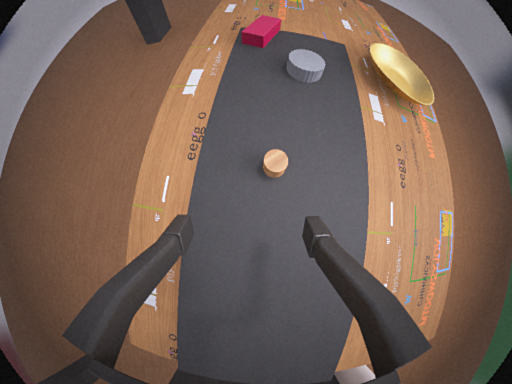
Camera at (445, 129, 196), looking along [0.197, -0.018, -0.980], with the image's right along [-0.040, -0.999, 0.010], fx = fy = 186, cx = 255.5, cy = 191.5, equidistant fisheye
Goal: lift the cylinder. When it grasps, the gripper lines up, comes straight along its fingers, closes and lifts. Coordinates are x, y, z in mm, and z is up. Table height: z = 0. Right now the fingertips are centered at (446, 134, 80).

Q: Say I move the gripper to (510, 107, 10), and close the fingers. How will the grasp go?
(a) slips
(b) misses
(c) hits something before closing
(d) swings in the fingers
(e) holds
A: e

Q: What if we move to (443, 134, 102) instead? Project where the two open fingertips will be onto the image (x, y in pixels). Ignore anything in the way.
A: (179, 231) and (314, 233)

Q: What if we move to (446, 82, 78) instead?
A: (272, 223) and (367, 220)

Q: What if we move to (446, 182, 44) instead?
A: (155, 226) and (232, 230)

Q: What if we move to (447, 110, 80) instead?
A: (228, 224) and (336, 223)

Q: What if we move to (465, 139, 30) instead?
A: (204, 206) and (281, 207)

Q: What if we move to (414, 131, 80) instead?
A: (198, 274) and (309, 275)

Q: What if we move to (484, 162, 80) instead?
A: (157, 172) and (256, 171)

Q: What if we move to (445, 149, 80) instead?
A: (171, 227) and (279, 231)
